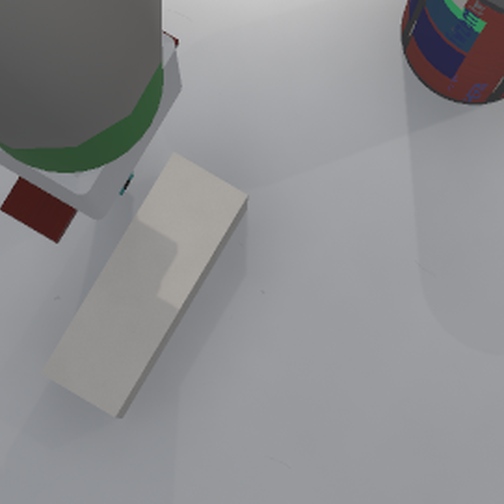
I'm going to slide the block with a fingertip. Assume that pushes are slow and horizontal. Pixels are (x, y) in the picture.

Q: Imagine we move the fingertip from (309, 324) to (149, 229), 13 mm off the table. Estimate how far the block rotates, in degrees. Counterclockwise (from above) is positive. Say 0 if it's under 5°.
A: 33

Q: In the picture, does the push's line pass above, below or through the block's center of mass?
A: Above it

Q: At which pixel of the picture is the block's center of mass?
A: (147, 288)

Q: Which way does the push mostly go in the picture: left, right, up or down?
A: left
